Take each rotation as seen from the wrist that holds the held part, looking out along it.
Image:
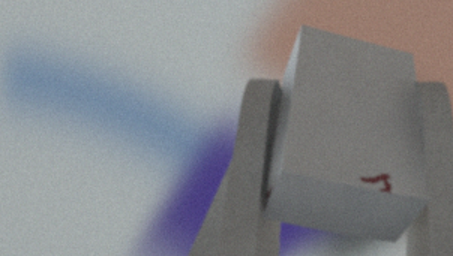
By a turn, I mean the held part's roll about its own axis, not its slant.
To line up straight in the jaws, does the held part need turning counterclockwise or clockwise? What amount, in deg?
Counterclockwise, 18 degrees

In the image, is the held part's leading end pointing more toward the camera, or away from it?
Away
